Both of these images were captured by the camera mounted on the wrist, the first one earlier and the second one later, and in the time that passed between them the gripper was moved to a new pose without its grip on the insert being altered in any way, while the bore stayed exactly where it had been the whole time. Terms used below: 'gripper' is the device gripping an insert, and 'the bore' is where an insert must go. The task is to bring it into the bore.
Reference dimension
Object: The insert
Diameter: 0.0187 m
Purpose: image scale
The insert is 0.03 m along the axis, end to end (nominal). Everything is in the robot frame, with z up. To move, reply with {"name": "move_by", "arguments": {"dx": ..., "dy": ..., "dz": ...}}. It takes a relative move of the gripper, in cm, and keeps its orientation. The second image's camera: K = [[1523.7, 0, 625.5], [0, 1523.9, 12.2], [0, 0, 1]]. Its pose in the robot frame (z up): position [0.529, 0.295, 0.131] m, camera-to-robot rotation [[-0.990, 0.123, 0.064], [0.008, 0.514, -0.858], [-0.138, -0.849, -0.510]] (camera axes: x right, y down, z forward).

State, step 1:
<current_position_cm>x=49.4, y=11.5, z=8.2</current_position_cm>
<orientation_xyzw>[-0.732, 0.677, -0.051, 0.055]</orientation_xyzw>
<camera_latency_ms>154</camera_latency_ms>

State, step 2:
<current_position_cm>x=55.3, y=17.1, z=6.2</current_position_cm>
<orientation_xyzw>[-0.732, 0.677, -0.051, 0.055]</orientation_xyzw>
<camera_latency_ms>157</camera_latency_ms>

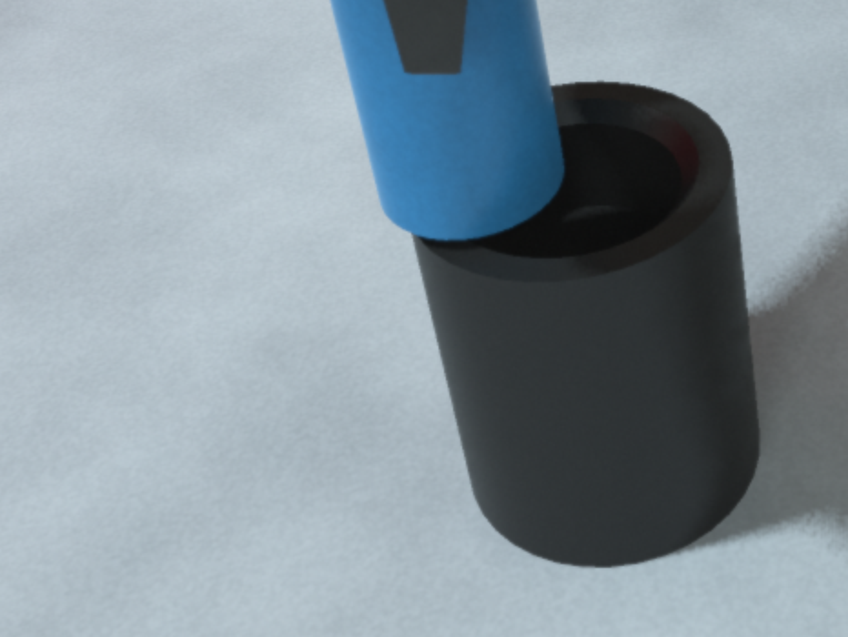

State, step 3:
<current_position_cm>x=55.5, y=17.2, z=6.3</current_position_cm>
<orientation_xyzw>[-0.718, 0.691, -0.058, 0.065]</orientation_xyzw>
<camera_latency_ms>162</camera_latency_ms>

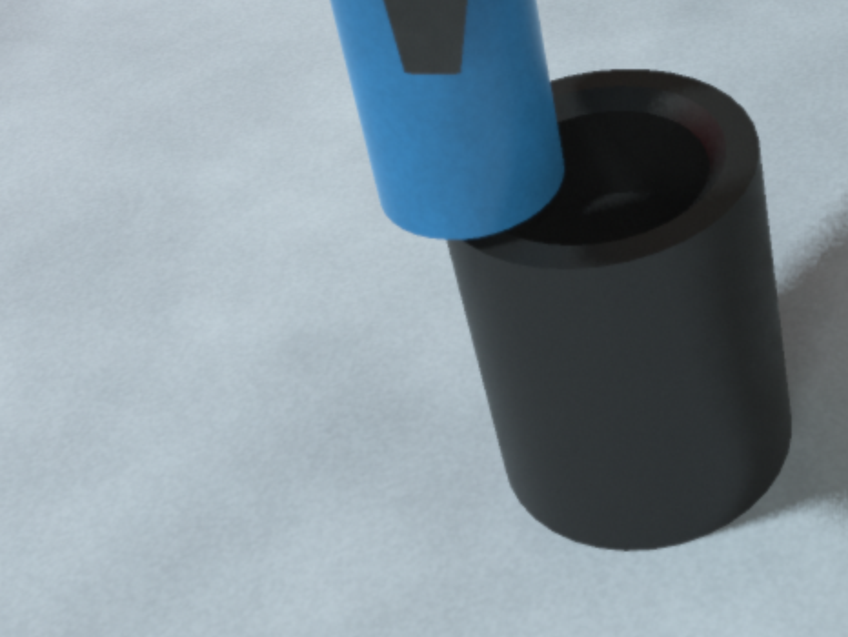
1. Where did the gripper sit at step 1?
x=49.4, y=11.5, z=8.2

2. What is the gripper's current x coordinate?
55.5 cm
